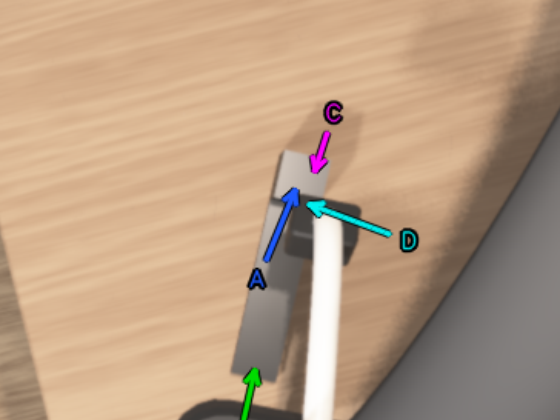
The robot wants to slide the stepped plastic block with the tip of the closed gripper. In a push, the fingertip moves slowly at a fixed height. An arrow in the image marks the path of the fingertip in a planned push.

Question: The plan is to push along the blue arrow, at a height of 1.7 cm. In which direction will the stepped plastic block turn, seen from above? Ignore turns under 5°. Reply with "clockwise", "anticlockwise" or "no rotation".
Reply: no rotation
